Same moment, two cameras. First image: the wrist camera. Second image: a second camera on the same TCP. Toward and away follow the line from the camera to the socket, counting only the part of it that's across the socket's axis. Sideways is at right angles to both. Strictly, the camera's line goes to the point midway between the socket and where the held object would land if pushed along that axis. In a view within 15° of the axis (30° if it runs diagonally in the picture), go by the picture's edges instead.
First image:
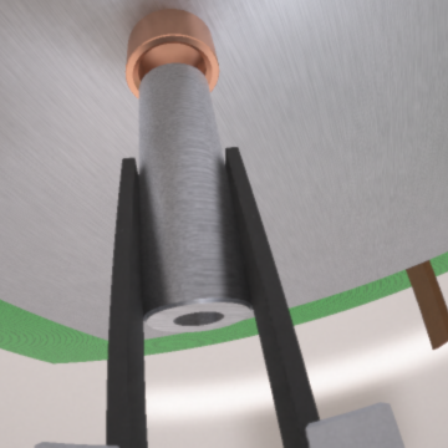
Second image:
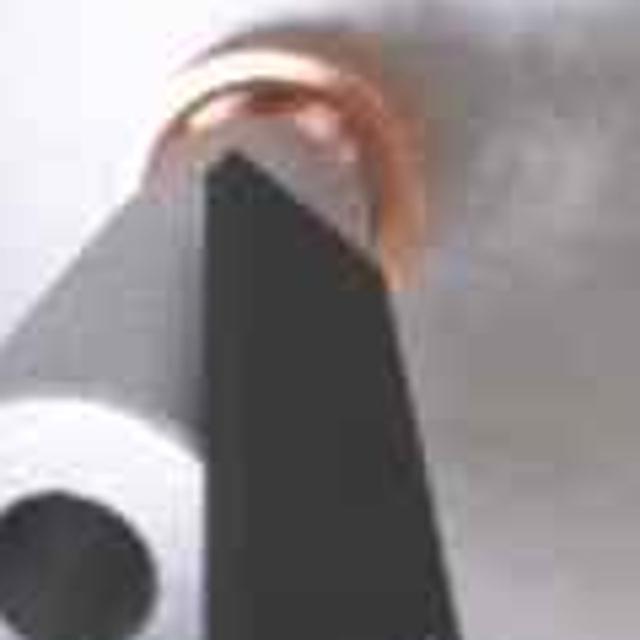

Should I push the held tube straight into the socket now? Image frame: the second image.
Yes. It's lined up and straight, so guide it straight in.
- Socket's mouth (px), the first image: (172, 75)
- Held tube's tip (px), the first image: (173, 91)
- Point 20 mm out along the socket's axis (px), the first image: (175, 111)
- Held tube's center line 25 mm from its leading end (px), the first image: (179, 143)
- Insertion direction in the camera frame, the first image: [-0.10, -0.74, 0.66]
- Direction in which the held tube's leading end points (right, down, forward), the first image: [-0.11, -0.74, 0.66]
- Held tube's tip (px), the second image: (254, 229)
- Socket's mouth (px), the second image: (266, 206)
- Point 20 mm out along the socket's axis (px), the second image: (240, 255)
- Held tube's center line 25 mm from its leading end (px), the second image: (214, 302)
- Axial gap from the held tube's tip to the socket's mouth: 9.7 mm
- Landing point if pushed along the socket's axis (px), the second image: (266, 206)
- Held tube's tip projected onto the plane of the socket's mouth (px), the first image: (172, 75)
